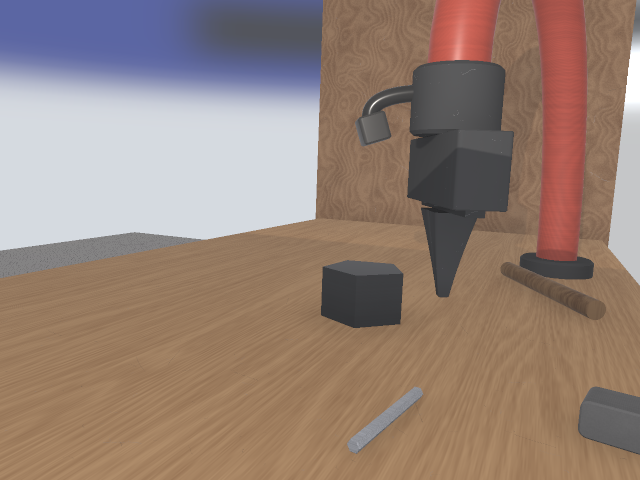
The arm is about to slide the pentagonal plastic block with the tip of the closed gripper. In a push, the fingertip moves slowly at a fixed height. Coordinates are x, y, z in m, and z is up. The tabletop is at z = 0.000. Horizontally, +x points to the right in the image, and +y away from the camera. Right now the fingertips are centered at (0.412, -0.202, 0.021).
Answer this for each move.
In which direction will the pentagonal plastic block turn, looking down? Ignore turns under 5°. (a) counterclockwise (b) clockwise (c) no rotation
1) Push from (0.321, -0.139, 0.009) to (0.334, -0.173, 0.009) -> c
